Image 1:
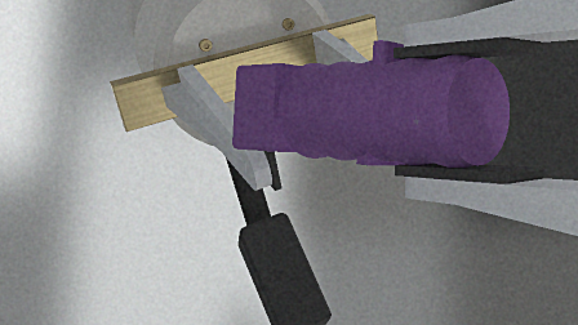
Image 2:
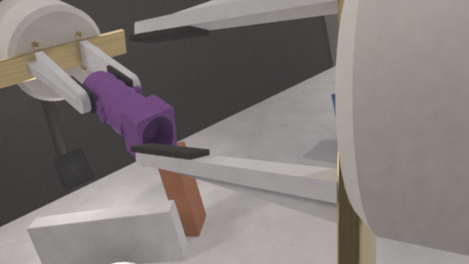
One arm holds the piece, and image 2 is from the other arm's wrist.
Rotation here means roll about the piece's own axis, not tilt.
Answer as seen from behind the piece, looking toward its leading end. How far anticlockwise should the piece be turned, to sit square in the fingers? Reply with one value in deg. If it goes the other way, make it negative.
4
